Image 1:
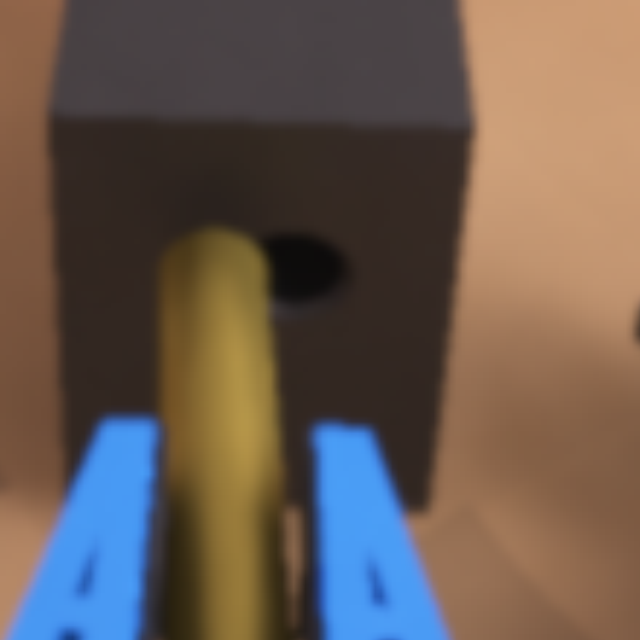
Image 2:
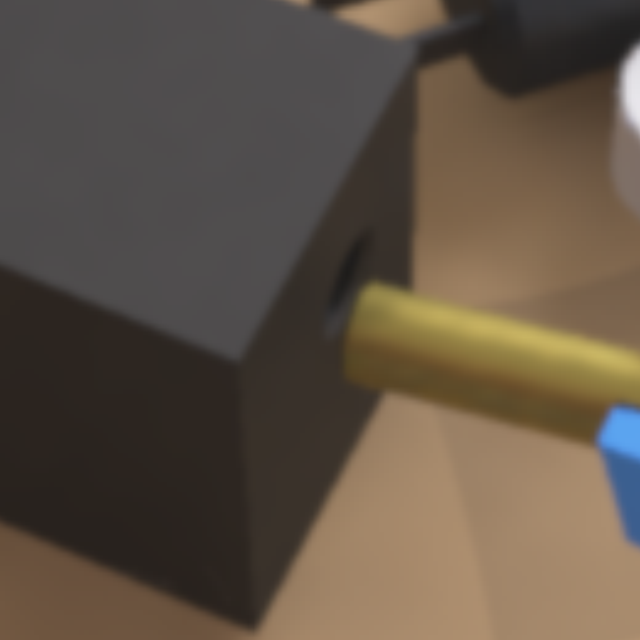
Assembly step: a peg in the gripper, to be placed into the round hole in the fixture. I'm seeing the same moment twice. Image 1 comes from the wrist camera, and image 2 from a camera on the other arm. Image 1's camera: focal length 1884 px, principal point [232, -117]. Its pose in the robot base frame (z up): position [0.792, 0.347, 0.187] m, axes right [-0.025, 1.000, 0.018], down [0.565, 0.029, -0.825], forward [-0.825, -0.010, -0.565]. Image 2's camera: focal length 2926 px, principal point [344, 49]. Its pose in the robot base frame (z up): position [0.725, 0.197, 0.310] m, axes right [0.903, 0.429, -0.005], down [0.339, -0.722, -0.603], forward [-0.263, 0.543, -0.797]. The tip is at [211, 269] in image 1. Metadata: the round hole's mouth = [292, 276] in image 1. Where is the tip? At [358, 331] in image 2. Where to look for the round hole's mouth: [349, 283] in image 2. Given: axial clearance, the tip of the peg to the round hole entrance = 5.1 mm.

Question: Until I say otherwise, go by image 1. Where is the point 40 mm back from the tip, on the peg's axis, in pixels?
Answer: [226, 577]

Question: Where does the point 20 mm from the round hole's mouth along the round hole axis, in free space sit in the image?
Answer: [293, 428]

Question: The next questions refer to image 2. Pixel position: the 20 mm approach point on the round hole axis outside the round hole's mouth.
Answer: [518, 350]

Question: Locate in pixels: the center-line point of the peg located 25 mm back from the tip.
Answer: [584, 391]

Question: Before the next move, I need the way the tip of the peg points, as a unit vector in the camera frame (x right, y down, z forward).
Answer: [-0.92, -0.21, 0.33]

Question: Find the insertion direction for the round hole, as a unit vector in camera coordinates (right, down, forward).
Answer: [-0.90, -0.34, 0.26]

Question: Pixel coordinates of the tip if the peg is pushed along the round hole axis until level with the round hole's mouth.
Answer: [314, 314]

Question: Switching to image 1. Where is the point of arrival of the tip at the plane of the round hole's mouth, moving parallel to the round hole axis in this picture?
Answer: [213, 233]

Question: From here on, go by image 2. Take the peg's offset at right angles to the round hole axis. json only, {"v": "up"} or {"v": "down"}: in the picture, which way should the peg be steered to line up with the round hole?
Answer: {"v": "up"}

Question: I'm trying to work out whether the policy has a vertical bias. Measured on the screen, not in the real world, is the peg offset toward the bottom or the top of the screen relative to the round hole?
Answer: Bottom

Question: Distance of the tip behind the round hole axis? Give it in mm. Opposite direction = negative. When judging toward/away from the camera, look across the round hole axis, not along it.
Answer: -9.4

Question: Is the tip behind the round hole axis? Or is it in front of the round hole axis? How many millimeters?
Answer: in front, 9.4 mm

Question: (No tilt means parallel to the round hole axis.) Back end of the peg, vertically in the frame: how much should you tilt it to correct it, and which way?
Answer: 7°, down

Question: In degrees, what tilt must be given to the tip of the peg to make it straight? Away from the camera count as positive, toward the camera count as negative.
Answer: -5°

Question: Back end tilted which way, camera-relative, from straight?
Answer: Toward the camera.
